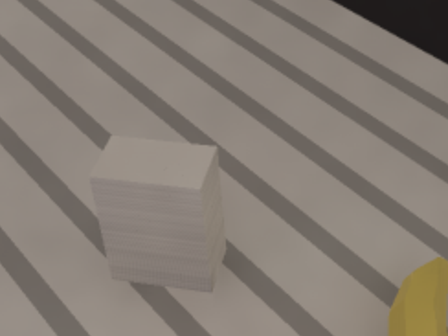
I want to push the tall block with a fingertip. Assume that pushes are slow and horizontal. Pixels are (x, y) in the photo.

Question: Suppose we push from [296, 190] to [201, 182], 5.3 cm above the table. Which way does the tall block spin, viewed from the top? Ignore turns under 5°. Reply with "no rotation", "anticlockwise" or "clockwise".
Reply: anticlockwise
